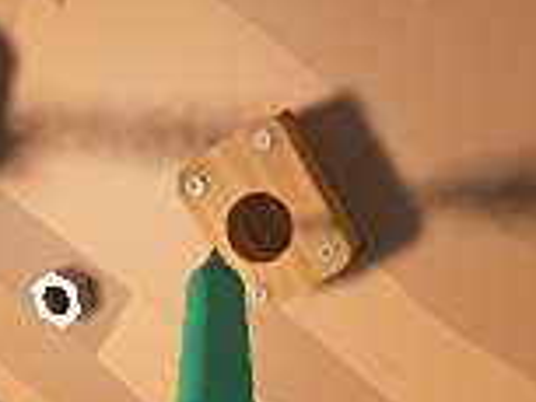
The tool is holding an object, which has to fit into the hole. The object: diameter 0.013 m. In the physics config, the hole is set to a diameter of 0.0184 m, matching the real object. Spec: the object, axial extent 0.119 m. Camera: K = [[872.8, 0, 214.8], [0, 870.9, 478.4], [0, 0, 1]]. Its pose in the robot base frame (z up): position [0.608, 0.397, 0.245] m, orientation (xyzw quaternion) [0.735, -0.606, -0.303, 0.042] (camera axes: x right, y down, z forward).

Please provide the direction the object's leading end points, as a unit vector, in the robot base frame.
[0.01, 0.40, -0.92]
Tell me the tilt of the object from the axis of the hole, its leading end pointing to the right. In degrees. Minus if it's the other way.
-15
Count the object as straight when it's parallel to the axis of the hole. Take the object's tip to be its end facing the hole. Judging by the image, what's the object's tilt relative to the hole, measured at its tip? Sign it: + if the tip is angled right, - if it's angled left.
-15°
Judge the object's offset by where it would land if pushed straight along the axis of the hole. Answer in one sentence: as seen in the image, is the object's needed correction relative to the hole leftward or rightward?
Its needed correction is rightward.
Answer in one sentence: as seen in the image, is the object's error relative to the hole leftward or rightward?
Its error is leftward.
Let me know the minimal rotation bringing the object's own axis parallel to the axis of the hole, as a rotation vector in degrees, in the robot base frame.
[-16, 6, 3]
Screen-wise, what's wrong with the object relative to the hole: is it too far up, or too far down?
It's too far down on the screen.
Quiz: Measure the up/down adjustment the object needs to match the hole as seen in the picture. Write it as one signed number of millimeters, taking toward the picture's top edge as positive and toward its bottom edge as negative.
+4 mm
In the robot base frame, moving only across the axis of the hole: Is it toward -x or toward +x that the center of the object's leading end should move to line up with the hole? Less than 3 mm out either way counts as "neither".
+x
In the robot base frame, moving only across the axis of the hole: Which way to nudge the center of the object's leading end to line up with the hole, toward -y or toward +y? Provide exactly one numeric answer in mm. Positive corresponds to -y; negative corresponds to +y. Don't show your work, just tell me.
+7
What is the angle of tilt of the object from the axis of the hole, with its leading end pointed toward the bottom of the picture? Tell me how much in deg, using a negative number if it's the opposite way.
-8
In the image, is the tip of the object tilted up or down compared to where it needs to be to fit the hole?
up
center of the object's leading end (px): (215, 250)
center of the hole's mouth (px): (258, 228)
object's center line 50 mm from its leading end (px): (215, 322)
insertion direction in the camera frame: [0.26, -0.37, 0.89]
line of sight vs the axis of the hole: 14°
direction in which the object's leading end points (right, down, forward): [0.00, -0.51, 0.86]
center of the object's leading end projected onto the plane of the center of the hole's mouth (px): (232, 242)
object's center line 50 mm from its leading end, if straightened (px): (148, 284)
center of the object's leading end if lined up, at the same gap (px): (243, 236)
